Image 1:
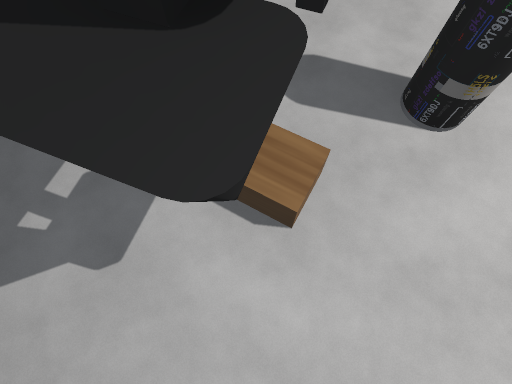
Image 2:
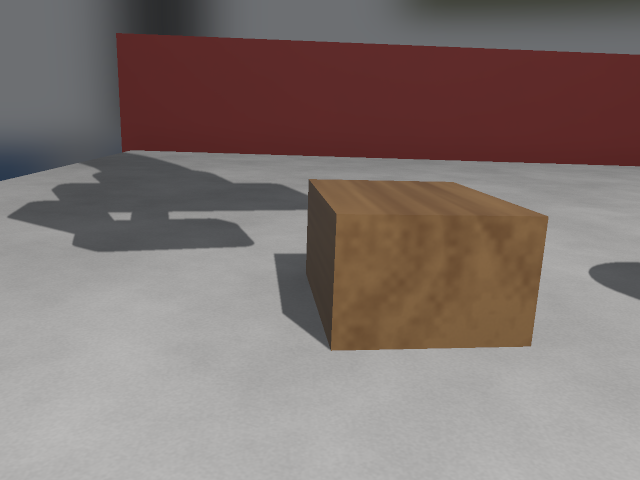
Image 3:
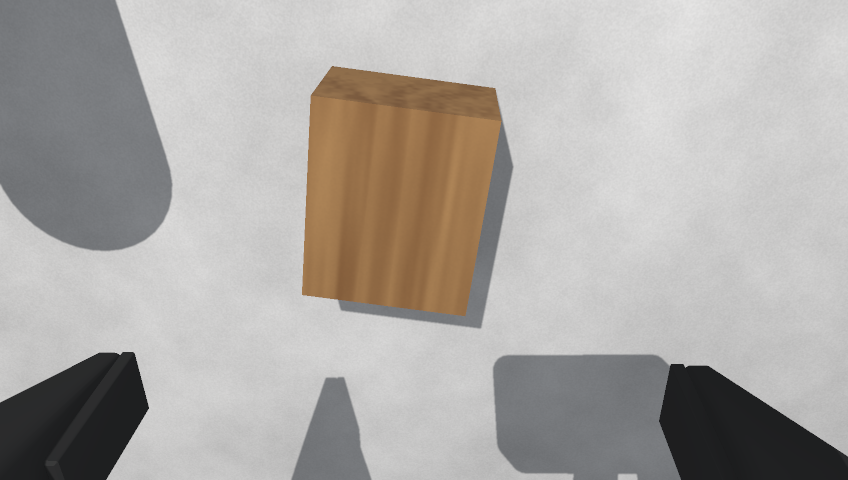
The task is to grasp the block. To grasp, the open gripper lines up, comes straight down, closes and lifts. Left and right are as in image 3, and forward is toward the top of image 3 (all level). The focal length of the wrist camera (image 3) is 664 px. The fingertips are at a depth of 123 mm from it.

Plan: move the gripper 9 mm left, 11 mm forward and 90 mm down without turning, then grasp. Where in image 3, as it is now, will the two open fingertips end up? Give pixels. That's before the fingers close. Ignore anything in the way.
(232, 155) and (556, 158)

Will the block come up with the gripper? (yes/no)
yes
